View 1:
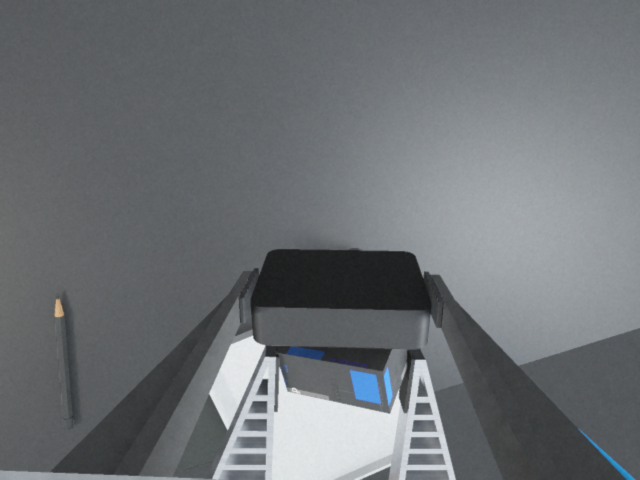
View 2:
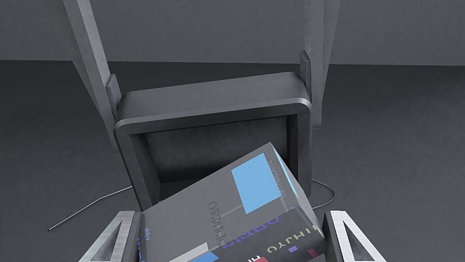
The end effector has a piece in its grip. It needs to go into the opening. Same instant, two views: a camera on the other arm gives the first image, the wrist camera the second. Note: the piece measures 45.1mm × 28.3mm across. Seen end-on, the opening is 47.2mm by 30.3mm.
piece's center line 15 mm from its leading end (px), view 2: x=235, y=243
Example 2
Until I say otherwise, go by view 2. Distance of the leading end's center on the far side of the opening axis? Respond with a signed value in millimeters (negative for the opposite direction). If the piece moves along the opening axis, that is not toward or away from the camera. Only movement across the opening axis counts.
+3.5
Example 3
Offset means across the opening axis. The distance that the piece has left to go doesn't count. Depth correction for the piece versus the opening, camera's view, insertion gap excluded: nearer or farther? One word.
nearer
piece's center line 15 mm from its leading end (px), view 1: x=345, y=364
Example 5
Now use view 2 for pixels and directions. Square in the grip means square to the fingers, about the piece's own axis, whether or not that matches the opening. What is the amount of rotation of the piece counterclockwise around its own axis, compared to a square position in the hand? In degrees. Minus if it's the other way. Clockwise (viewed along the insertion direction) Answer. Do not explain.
+27
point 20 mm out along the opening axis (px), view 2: x=223, y=212
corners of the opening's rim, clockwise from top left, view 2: x=137, y=138, x=291, y=119, x=292, y=188, x=158, y=205
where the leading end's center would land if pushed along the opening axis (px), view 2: x=221, y=173
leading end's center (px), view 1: x=339, y=336
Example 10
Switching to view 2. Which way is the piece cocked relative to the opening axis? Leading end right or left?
left
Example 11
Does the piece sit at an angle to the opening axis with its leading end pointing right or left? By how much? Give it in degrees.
left, 11°
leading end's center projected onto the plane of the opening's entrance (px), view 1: x=340, y=309
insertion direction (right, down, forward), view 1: [0.00, -0.92, -0.39]
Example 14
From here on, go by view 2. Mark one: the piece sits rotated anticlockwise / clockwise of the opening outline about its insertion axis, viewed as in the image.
anticlockwise
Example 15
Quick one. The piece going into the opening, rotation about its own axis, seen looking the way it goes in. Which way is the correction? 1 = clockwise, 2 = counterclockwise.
1
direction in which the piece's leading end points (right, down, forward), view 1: [-0.19, -0.86, -0.47]
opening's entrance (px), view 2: x=220, y=165
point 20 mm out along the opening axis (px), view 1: x=339, y=356
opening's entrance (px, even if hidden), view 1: x=340, y=314
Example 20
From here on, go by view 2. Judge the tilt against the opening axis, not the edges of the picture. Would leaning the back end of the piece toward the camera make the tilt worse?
No
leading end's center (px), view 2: x=223, y=202
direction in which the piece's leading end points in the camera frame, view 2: [-0.25, -0.66, 0.70]
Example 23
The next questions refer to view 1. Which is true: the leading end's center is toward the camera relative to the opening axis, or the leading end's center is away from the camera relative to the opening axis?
away
